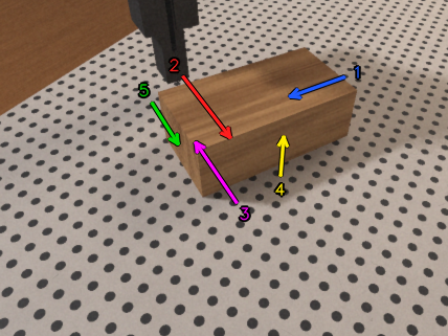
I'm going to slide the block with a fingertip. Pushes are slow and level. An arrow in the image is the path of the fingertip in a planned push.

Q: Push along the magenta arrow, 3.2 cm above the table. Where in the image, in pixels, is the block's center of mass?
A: (258, 115)

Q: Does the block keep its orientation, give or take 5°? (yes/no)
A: no
